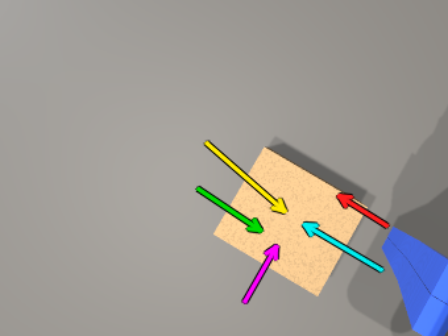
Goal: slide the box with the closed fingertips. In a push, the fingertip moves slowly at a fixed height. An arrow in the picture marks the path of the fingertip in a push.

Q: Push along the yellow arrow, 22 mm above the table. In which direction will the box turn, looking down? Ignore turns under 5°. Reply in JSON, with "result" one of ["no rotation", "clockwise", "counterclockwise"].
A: {"result": "no rotation"}
